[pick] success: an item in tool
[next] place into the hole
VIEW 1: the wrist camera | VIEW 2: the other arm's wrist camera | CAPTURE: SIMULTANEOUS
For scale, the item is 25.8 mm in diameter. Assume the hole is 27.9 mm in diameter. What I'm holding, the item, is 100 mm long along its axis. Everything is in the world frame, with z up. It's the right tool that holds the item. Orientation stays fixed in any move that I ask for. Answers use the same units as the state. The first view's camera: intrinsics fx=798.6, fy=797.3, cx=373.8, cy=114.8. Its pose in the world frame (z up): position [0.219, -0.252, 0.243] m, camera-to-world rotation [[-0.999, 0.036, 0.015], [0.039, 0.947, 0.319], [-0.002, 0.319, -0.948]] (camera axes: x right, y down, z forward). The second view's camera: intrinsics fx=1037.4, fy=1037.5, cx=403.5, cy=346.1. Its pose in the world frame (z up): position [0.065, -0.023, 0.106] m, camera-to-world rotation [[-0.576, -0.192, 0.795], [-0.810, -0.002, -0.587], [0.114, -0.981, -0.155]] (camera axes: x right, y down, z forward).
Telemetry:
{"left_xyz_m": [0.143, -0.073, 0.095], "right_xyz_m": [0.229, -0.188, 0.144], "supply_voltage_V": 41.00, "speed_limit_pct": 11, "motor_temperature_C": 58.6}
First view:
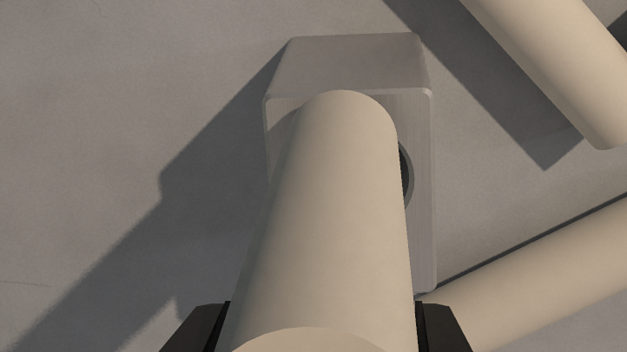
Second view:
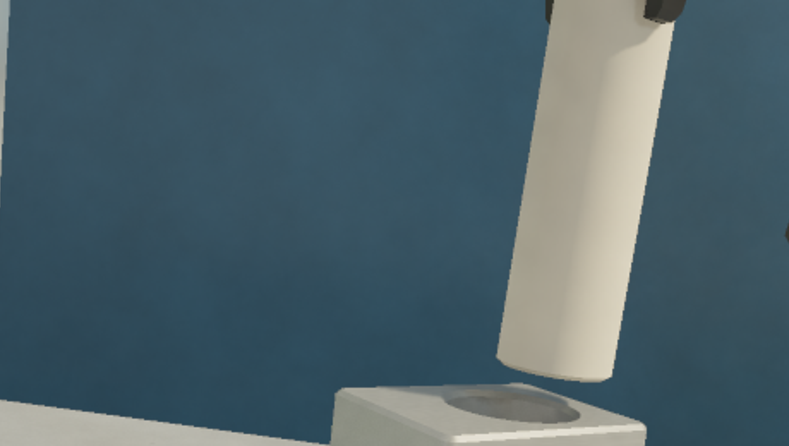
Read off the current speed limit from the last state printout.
11%

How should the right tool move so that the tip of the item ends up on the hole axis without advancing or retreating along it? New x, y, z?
[0.227, -0.175, 0.144]

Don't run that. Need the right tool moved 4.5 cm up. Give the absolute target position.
[0.229, -0.188, 0.189]
